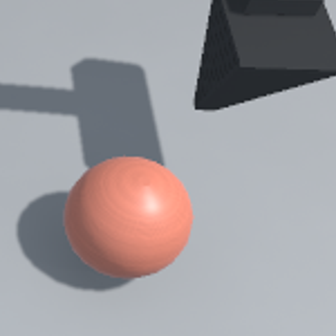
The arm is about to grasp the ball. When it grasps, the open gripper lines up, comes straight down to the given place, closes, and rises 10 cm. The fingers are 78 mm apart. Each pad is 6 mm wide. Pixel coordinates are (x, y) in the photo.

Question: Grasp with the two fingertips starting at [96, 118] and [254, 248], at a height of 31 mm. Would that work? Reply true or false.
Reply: false
